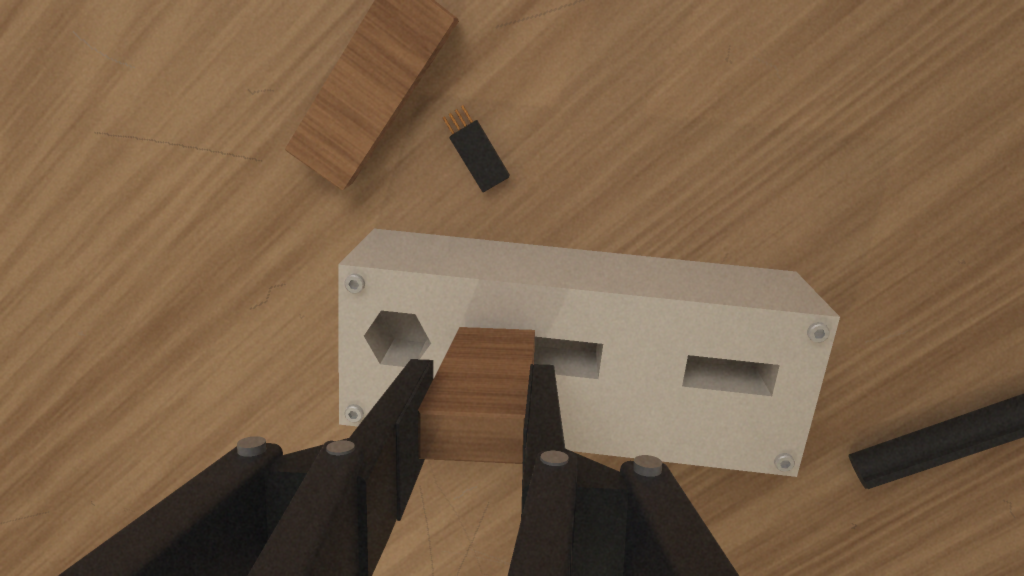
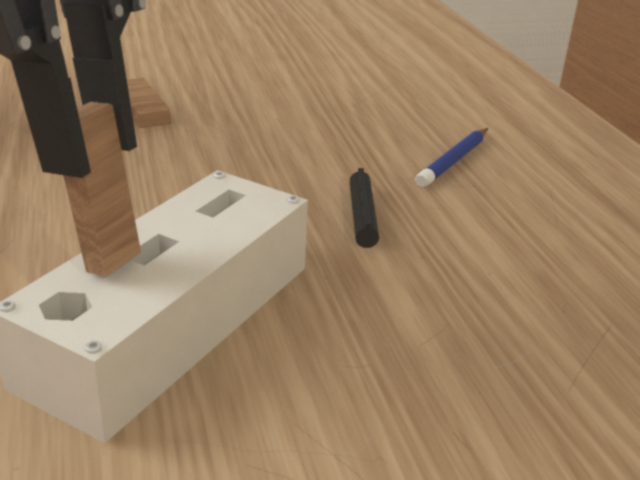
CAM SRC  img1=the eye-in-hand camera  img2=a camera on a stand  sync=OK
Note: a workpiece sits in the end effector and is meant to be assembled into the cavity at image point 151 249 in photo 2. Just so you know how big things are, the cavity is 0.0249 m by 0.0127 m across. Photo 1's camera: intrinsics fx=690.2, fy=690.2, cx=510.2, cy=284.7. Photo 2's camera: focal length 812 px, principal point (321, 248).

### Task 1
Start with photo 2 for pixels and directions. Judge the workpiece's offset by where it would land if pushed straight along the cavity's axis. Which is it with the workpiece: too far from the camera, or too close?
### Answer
Too close to the camera, 13 mm.
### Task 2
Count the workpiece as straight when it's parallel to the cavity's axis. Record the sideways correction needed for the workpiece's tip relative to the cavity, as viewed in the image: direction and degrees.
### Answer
Left, 5.6°
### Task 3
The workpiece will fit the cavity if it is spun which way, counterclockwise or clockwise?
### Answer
clockwise
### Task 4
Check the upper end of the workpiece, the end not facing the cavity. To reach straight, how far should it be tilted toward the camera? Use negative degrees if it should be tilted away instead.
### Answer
5.7°
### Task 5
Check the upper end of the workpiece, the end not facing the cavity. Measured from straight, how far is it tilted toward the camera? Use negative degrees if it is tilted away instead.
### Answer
-5.7°
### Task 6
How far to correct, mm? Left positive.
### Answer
-17 mm
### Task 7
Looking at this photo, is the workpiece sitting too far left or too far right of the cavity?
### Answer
It's sitting too far left.
